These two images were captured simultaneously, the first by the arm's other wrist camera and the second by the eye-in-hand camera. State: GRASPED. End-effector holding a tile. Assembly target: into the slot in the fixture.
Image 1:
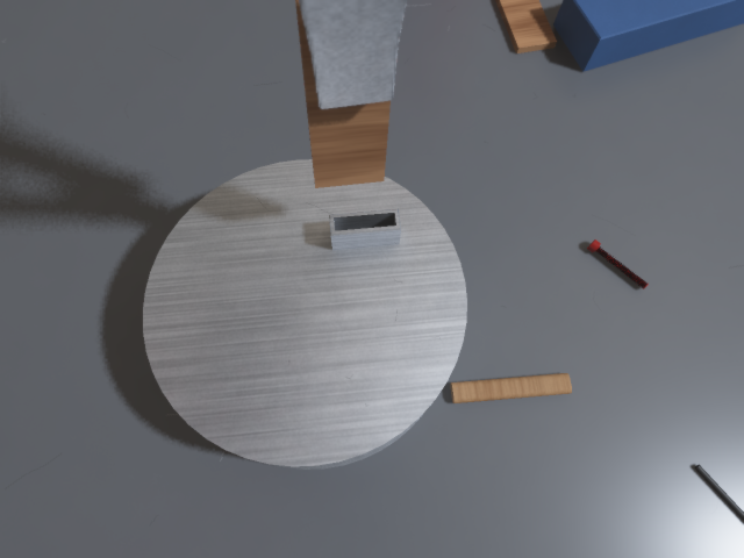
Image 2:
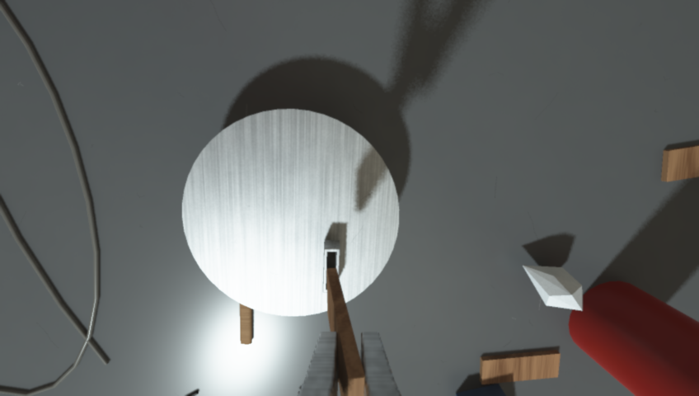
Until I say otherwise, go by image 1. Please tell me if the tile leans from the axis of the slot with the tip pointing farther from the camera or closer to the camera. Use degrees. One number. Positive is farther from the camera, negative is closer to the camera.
-6.1
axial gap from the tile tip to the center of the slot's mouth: 24.2 mm
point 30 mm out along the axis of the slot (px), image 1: (364, 165)
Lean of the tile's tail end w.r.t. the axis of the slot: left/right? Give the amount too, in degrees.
right, 1.4°
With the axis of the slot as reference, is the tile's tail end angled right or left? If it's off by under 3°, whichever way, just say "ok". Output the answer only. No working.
ok
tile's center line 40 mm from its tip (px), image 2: (348, 372)
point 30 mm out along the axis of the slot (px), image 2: (331, 308)
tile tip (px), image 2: (331, 289)
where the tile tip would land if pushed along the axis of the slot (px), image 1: (351, 222)
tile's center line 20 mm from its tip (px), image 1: (348, 123)
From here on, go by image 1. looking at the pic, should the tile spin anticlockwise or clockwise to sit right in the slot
clockwise
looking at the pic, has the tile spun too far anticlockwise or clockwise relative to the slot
anticlockwise
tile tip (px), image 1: (349, 179)
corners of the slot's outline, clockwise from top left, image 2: (326, 251), (337, 251), (335, 290), (325, 290)
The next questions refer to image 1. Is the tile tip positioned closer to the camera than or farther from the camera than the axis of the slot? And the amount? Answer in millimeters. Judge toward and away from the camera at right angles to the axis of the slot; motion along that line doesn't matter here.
closer, 0.3 mm
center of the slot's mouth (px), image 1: (364, 221)
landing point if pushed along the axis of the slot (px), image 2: (331, 262)
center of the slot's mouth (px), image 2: (331, 271)
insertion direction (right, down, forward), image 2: [-0.06, -0.22, 0.97]
